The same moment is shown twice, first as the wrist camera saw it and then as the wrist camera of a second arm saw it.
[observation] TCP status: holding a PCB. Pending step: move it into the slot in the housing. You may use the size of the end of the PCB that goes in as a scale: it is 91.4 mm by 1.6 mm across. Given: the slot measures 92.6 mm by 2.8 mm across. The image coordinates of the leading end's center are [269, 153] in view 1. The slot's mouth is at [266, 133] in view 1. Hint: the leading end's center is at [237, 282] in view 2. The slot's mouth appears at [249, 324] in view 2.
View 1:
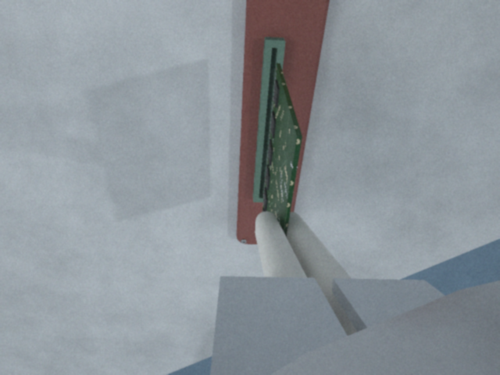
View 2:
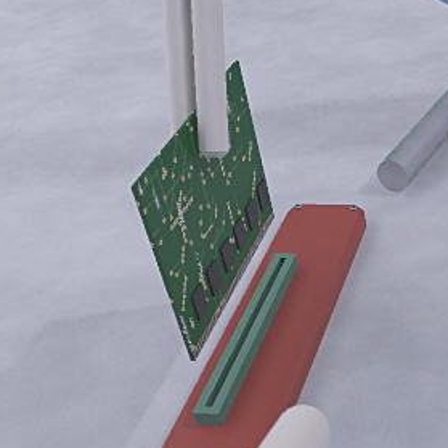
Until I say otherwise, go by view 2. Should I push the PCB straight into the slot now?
Yes. It's lined up and straight, so guide it straight in.
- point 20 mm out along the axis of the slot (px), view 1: [269, 151]
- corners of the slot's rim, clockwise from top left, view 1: [271, 50], [277, 50], [263, 196], [258, 196]
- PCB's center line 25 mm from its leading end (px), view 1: [272, 181]
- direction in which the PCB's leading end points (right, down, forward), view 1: [-0.02, -0.59, 0.81]
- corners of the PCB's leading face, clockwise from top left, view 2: [269, 220], [273, 220], [197, 357], [193, 357]
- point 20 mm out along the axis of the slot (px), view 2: [238, 283]
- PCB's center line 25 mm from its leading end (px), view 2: [221, 226]
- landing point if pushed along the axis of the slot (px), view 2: [249, 325]
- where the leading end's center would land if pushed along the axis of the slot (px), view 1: [266, 134]
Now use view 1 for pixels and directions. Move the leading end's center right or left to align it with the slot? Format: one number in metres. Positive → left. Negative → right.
0.0000
